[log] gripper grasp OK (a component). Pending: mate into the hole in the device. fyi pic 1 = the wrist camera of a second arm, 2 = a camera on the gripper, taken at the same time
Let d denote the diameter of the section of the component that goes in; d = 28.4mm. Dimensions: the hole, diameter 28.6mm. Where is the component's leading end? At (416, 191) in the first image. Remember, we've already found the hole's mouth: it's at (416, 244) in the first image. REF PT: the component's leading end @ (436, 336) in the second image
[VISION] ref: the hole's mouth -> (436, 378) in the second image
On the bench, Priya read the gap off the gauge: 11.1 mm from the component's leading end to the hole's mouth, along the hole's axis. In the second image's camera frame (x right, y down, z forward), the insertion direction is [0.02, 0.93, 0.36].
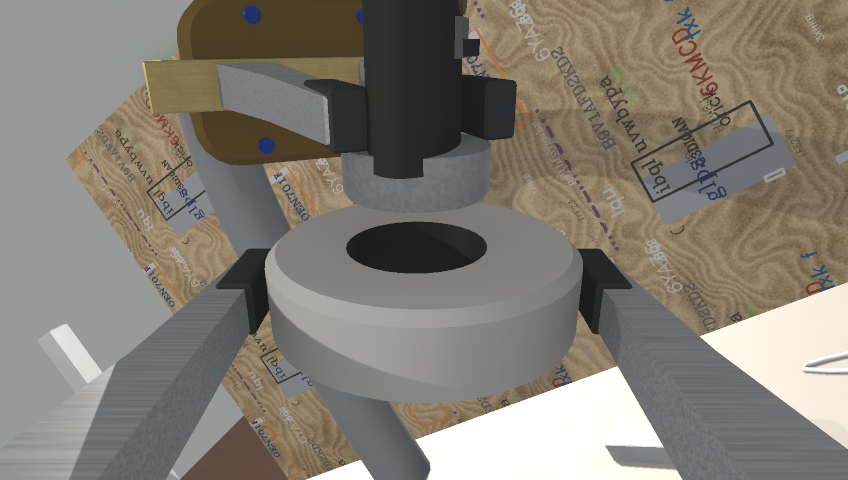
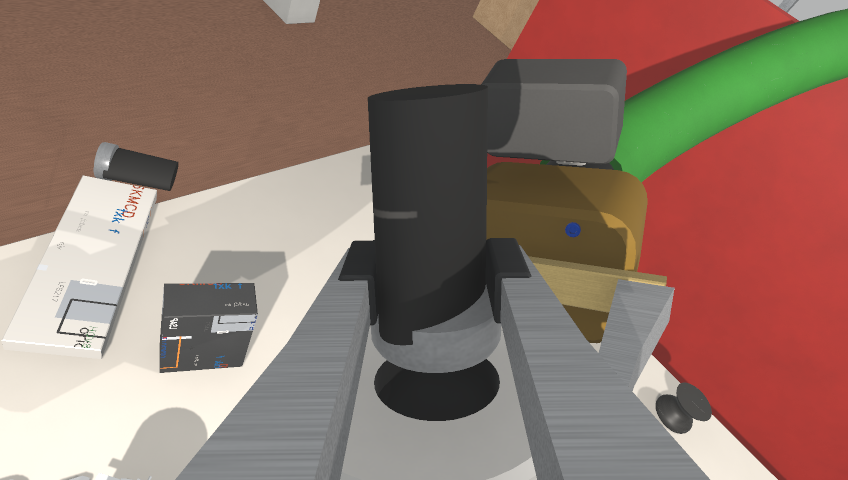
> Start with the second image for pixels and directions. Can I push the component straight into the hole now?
Yes. It's lined up and straight, so slide it straight in.

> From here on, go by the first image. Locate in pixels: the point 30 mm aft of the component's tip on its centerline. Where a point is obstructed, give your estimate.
(415, 27)

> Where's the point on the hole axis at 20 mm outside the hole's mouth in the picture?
(416, 146)

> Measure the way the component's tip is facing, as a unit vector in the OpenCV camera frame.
[0.00, 0.93, 0.36]

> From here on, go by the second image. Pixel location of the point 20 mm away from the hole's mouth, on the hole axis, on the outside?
(435, 300)

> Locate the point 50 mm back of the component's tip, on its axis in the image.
(431, 104)

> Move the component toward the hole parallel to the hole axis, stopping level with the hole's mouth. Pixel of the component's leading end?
(436, 378)

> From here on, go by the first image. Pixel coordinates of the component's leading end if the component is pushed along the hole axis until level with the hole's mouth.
(416, 244)
